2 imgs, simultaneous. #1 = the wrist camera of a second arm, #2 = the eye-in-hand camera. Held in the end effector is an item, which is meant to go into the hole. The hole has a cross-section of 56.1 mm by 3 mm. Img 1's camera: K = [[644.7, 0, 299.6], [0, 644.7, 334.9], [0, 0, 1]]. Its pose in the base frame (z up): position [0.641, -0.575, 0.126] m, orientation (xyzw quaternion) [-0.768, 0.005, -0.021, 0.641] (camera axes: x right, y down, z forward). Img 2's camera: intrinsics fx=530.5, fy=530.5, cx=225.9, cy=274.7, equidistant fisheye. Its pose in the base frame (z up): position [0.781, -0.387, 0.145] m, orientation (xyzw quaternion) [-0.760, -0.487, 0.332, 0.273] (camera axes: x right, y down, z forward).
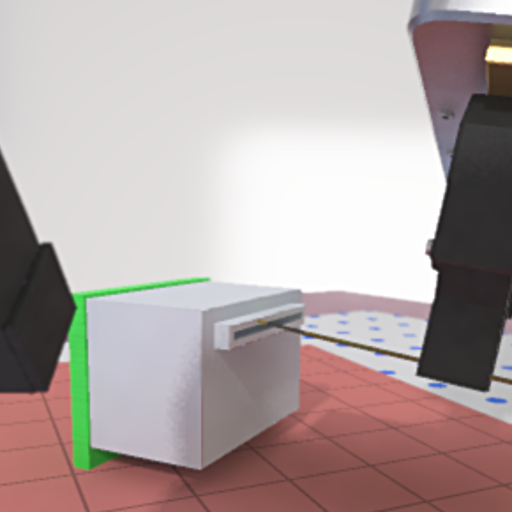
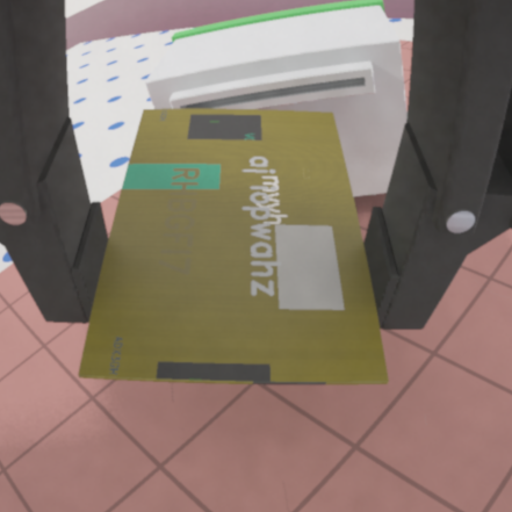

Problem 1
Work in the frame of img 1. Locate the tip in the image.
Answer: (284, 328)
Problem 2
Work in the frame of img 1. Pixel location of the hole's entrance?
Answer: (272, 324)
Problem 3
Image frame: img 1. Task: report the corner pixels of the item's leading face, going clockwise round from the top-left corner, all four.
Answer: (259, 319), (305, 333), (304, 335), (258, 322)
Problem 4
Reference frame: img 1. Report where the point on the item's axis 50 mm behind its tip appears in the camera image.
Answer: (425, 362)
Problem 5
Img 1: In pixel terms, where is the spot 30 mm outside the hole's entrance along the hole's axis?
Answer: (349, 332)
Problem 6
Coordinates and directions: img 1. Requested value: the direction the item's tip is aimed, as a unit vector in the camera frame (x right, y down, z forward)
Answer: [-0.93, -0.22, 0.30]
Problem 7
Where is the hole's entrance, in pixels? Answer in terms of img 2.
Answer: (270, 94)
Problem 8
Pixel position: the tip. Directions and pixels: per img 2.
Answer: (238, 110)
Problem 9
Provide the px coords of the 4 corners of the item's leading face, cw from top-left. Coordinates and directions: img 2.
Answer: (148, 108), (328, 111), (327, 114), (148, 111)
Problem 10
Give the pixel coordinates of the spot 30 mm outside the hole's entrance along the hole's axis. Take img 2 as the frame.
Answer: (263, 140)
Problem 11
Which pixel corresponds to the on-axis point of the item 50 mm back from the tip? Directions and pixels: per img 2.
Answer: (236, 233)
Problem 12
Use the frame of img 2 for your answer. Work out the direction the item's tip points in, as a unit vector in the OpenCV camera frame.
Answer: [0.03, -0.75, 0.66]
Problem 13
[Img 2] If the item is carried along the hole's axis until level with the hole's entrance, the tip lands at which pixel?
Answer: (241, 97)
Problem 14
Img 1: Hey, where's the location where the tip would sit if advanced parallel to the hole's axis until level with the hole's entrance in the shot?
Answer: (261, 326)
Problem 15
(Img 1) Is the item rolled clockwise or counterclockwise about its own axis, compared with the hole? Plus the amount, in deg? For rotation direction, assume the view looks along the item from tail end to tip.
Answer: Clockwise, 14 degrees
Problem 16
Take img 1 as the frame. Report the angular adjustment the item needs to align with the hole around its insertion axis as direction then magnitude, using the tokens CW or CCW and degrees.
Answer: CCW 14
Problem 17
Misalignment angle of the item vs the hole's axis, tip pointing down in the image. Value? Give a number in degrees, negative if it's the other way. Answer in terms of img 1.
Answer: -7
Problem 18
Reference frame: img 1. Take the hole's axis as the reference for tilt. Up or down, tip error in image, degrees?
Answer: Up 7°
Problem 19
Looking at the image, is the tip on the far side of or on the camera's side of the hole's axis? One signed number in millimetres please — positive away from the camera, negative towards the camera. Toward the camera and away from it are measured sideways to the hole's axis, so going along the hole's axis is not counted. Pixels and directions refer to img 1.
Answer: -9
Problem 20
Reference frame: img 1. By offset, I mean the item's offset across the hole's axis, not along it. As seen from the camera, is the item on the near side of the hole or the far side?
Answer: near
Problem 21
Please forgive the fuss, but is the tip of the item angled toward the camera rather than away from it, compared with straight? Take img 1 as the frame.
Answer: Yes
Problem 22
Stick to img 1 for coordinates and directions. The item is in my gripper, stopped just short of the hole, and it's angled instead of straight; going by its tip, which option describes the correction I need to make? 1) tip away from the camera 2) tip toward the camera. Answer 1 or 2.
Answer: 1
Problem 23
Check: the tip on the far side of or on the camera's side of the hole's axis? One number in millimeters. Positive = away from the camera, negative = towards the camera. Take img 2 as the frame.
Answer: 3
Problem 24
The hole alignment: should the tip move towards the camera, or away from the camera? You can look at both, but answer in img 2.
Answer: Towards
